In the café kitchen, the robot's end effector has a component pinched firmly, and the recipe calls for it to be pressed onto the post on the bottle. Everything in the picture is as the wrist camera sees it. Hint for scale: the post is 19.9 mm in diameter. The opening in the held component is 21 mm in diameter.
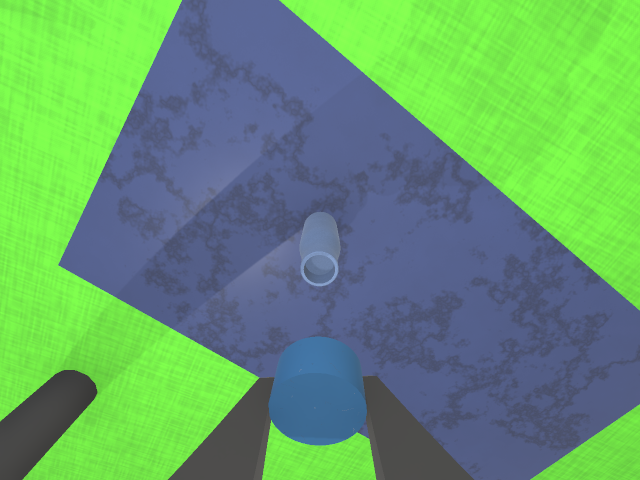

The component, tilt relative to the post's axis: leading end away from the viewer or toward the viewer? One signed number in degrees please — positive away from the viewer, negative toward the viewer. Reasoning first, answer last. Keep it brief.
Leading end at (319, 370)
10 mm back along its center line: (317, 398)
If it were straight, that would be at (318, 398)
The difference has a component of 0.7 px away from the viewer
At about 2.82 px/mm, that's 0.7 / 2.82 = 0.2 mm
Its tail end leans asin(0.2 / 10) = 1° that way, so its leading end points toward the viewer
Final answer: -1
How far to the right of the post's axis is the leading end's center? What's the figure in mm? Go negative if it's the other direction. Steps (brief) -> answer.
Leading end at (319, 370), post at (319, 269)
Gap along the axis ≈ 63.9 mm
Pushed straight on, it lands at (320, 277)
Its miss has a component of 1.2 px to the right
Scale that way ≈ 1.92 px/mm
Offset = 1.2 / 1.92 = 0.6 mm
Final answer: 0.6
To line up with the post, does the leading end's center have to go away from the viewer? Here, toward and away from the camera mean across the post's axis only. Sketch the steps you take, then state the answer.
Leading end at (319, 370), post at (319, 269)
Gap along the axis ≈ 63.9 mm
Pushed straight on, it lands at (320, 277)
Its miss has a component of 7.9 px away from the viewer
Scale that way ≈ 1.75 px/mm
Offset = 7.9 / 1.75 = 4.5 mm
Final answer: No
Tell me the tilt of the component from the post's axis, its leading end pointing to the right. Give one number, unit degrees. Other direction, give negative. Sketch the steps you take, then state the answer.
Leading end at (319, 370)
10 mm back along its center line: (317, 398)
If it were straight, that would be at (318, 398)
The difference has a component of 1.0 px to the left
At about 3.67 px/mm, that's 1.0 / 3.67 = 0.3 mm
Its tail end leans asin(0.3 / 10) = 2° that way, so its leading end points to the right
Final answer: 2
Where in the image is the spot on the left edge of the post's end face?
(300, 269)
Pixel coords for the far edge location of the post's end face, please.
(319, 286)
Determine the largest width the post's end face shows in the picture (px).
38 px
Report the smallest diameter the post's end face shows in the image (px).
35 px
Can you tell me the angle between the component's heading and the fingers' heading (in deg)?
4 degrees
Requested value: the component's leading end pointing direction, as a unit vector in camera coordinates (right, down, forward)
[0.03, -0.34, 0.94]
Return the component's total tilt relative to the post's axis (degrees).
2 degrees
